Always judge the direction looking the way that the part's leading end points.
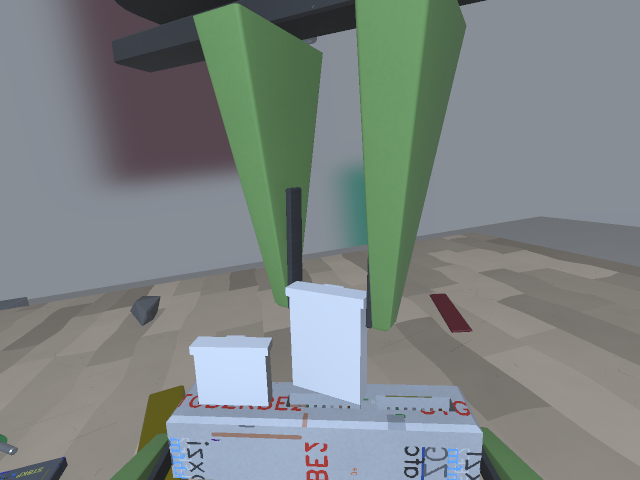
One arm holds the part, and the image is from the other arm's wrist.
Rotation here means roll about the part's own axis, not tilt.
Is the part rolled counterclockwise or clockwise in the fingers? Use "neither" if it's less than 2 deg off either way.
Counterclockwise
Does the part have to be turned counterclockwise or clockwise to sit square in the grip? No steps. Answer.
Clockwise
